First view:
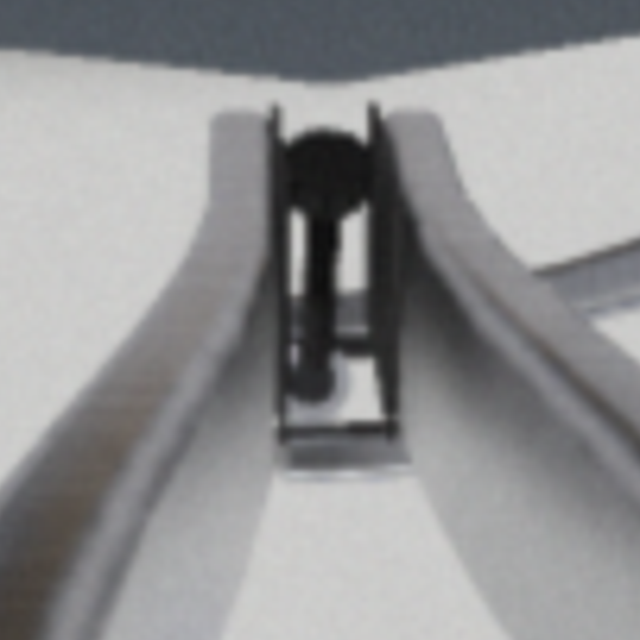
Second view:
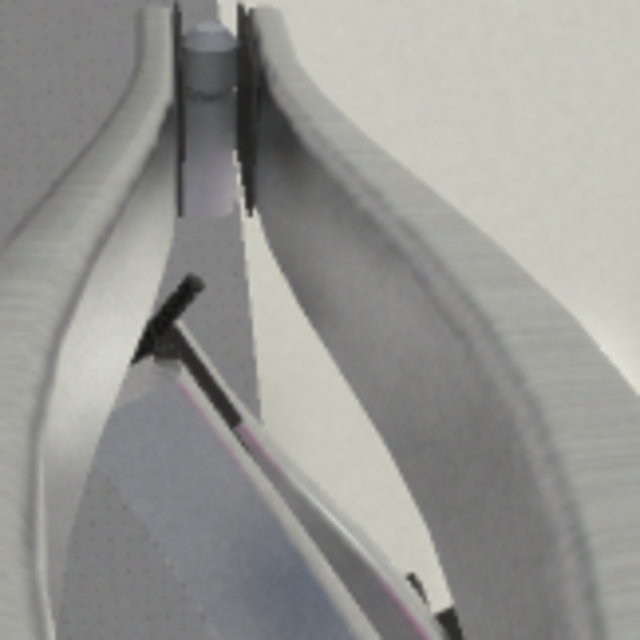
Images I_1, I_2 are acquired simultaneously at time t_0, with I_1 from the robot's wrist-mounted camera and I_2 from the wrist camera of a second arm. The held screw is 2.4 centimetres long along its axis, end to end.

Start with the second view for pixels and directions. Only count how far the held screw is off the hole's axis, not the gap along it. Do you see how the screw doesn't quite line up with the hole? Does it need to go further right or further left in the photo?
It needs to go further right.
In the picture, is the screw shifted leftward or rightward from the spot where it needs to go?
It's shifted leftward.
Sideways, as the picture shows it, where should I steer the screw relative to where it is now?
Further right
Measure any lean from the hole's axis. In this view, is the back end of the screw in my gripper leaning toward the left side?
Yes
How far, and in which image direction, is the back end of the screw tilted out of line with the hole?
35° to the left
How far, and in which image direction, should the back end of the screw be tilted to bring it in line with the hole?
35° to the right
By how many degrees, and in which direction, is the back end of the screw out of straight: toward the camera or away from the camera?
6°, toward the camera
